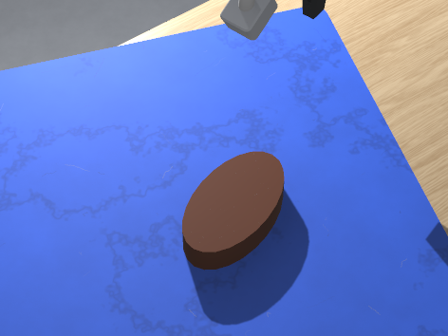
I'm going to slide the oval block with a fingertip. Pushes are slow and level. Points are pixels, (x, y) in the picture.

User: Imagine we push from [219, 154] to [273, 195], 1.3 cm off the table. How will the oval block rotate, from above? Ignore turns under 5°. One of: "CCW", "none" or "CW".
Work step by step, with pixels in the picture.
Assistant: In the picture, it goes mostly right.
The center of mass is at [234, 208].
The push's line passes above the center of mass.
Pushing right, above the center of mass, turns it clockwise.
Answer: CW
